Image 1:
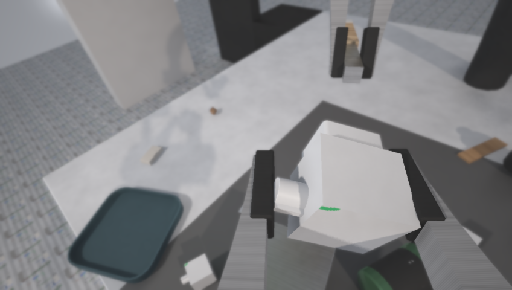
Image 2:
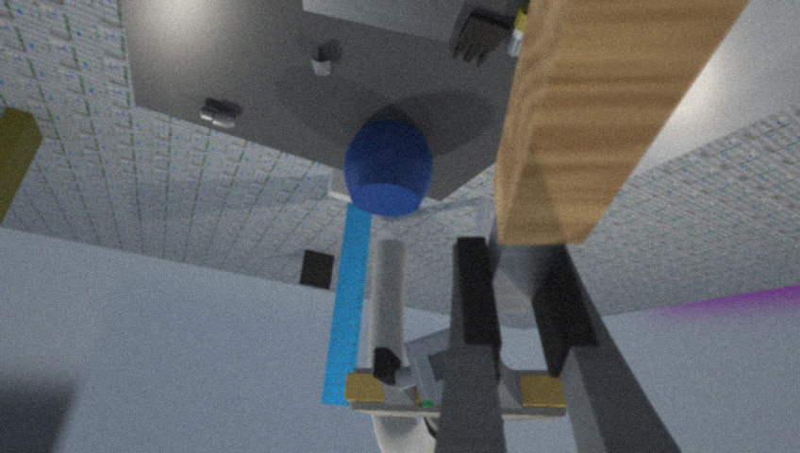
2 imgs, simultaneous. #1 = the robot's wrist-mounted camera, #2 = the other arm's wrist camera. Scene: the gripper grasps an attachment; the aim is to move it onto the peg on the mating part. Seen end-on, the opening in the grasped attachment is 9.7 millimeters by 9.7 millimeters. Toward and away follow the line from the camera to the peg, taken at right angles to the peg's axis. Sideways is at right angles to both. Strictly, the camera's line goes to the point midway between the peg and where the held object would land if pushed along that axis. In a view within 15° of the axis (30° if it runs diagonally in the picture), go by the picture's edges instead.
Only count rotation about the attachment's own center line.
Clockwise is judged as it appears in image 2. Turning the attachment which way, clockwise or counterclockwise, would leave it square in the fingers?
Clockwise
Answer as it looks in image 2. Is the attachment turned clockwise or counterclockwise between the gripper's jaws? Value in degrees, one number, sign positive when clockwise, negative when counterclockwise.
-18.3
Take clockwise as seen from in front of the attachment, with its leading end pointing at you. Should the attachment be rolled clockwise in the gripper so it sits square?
Yes
